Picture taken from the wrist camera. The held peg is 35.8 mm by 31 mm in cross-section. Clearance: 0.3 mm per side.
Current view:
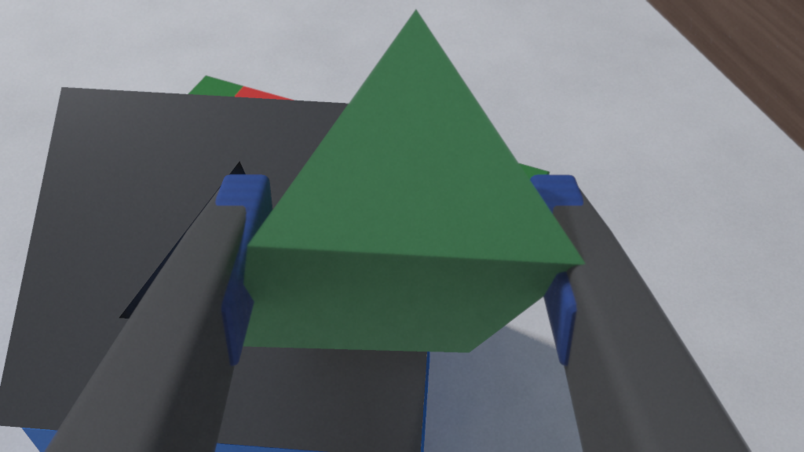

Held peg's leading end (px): (356, 285)
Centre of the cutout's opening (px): (224, 268)
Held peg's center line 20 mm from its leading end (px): (381, 239)
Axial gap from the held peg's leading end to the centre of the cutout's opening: 19.6 mm
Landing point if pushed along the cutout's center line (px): (366, 304)
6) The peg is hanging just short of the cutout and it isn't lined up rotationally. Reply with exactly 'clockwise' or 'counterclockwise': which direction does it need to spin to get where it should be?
clockwise
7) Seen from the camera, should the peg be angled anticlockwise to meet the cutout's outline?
No
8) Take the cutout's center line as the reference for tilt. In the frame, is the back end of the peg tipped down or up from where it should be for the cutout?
up
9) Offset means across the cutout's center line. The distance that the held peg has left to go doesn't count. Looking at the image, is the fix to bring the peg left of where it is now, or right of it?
The fix is to bring it left.
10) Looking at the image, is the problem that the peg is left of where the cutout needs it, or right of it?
It's right of it.
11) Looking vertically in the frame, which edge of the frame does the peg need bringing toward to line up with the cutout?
The top edge
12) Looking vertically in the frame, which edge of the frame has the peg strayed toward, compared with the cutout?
The bottom edge
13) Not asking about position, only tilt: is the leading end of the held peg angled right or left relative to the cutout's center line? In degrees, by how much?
14 degrees left
